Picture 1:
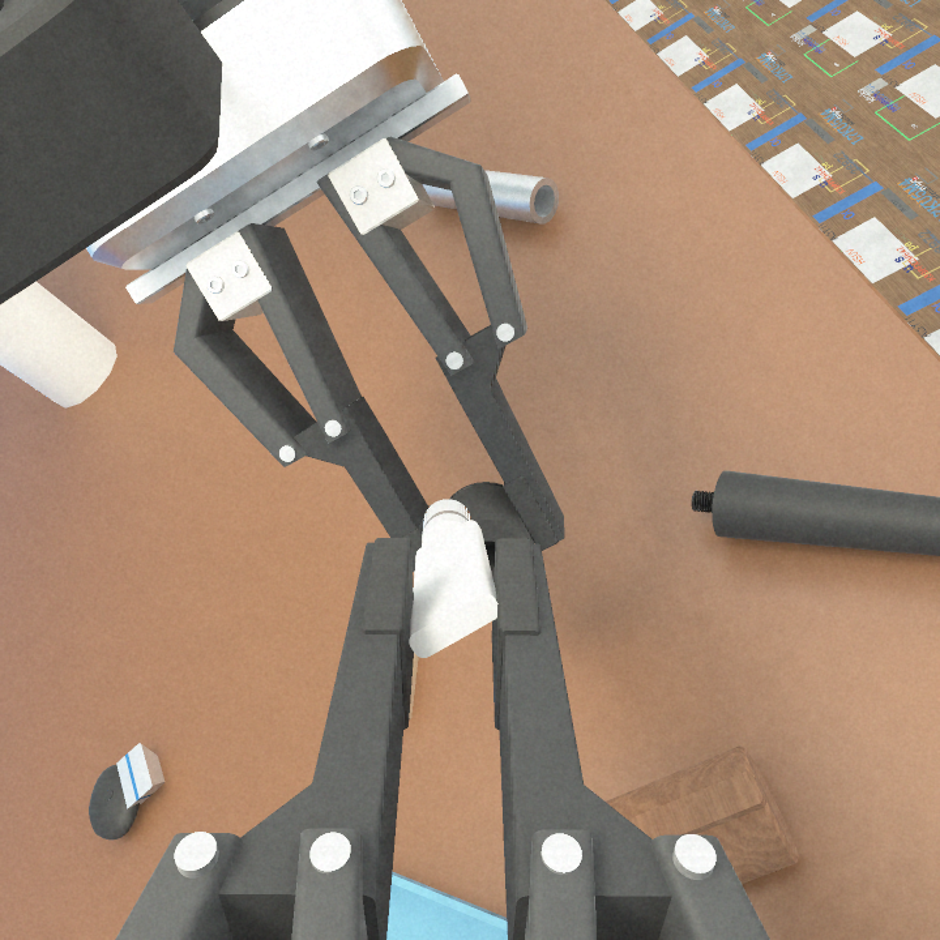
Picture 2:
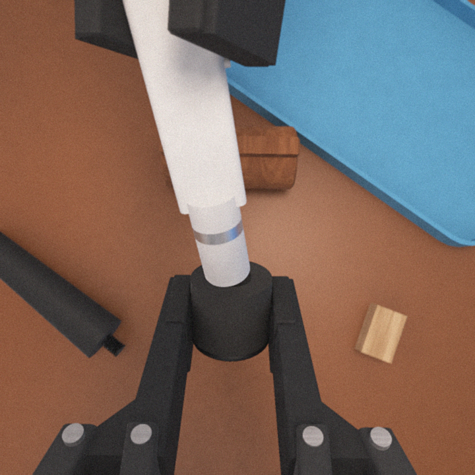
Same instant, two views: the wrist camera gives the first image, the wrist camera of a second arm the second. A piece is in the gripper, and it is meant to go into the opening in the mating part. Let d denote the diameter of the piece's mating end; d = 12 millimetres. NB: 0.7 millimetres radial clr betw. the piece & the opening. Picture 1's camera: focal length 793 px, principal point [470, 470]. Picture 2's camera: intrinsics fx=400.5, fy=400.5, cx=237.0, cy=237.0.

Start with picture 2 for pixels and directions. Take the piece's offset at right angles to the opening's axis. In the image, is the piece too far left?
Yes
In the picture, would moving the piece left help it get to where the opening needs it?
No
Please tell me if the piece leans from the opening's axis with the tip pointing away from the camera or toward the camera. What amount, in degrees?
away, 12 degrees
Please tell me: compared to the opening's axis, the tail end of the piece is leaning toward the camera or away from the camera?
toward
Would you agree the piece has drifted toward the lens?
Yes
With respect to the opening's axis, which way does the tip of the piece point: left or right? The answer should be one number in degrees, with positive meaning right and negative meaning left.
10
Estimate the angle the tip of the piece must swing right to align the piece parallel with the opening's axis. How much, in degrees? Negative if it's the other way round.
-10
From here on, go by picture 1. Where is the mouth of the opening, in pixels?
[487, 562]
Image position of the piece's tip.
[447, 522]
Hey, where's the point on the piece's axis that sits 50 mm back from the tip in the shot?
[451, 585]
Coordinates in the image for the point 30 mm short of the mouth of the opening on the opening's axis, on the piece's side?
[490, 628]
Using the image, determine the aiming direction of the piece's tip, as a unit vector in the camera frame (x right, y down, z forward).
[-0.04, -0.17, 0.98]
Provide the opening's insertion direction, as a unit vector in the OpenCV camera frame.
[0.00, -0.42, 0.91]
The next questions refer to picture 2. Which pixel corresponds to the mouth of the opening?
[231, 276]
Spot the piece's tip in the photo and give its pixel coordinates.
[227, 272]
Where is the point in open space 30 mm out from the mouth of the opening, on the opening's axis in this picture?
[232, 187]
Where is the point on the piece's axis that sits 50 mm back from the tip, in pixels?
[184, 72]
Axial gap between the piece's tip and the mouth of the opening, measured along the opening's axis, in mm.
13.2 mm
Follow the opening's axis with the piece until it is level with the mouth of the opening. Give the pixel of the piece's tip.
[227, 315]
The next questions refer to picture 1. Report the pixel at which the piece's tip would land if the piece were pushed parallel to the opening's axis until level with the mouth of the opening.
[448, 498]
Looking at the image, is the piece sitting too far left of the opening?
Yes
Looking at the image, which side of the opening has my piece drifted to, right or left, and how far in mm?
Left, 10.3 mm
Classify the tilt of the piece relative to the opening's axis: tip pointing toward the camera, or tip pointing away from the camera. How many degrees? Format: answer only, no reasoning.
away, 15 degrees
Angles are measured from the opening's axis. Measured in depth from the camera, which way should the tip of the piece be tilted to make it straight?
Toward the camera
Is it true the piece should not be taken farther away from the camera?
No
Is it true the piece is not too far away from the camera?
Yes
